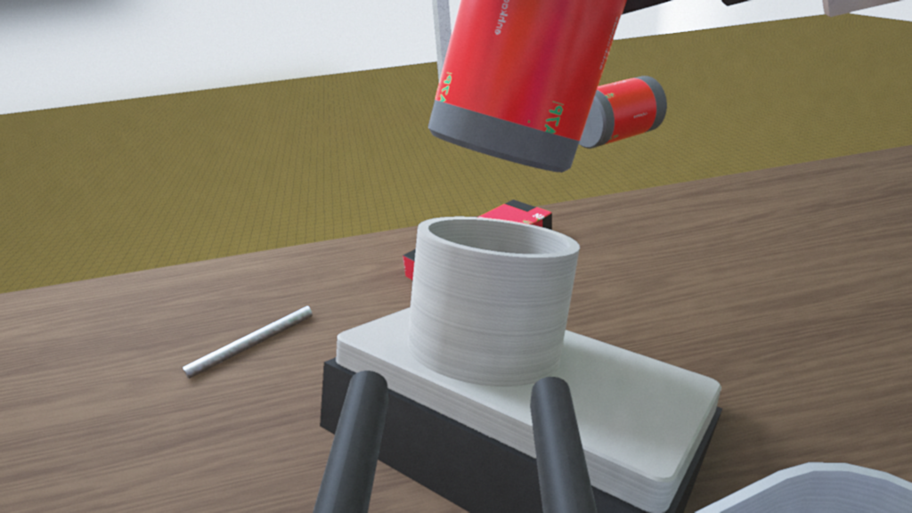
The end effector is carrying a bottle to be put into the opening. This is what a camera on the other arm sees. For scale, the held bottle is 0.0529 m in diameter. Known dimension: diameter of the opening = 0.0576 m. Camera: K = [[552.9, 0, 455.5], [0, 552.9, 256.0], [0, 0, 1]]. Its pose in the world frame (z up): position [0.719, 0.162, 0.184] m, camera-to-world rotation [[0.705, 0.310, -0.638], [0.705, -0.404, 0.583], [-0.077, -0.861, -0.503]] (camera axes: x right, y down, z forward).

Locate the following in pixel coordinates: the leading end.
[497, 152]
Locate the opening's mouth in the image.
[498, 234]
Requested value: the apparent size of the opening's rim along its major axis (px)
142
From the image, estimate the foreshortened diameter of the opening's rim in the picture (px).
30
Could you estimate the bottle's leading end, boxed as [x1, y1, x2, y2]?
[432, 133, 563, 172]
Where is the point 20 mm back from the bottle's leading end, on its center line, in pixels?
[514, 96]
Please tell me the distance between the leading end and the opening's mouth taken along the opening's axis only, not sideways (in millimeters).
33.9
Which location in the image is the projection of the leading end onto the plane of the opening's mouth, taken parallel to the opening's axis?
[486, 243]
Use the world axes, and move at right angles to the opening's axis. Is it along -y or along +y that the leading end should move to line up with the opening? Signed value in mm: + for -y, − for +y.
-15.8
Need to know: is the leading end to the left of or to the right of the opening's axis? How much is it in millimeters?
4.3 mm left
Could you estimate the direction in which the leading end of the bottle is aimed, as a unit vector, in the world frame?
[-0.07, -0.41, -0.91]
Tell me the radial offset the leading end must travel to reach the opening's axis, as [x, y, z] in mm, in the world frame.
[-8.0, 15.8, -5.7]
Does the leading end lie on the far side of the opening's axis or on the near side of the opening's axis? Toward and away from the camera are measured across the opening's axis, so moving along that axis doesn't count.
near side
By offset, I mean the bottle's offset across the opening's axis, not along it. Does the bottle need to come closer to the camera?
No.
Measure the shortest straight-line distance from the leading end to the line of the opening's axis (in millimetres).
18.6
